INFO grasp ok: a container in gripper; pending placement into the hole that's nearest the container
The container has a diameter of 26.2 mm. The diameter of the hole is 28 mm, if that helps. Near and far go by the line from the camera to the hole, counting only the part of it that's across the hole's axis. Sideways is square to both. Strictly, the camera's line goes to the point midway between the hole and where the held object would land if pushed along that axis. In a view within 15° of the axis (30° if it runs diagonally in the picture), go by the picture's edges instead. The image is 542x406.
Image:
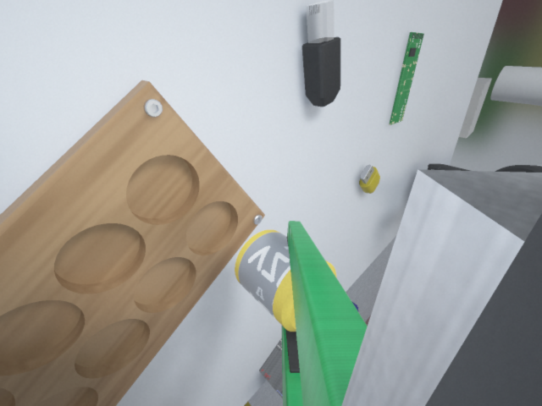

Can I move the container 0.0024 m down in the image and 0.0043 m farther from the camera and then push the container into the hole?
No. That move goes the wrong way. Swing the container's rear end 7.0° farther from the camera, pivoting on its leading end. Shift the container 0.0024 m down in the image and 0.0043 m closer to the camera. Then guide it straight in.
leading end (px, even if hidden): (259, 256)
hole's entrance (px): (213, 228)
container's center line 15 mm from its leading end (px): (282, 274)
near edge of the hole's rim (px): (195, 214)
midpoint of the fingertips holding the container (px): (289, 265)
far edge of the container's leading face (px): (272, 267)
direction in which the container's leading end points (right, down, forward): [-0.62, -0.31, 0.72]
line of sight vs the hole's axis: 43.8°
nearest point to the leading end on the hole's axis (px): (250, 257)
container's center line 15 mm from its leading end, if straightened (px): (285, 276)
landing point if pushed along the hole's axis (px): (222, 228)
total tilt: 7.0°
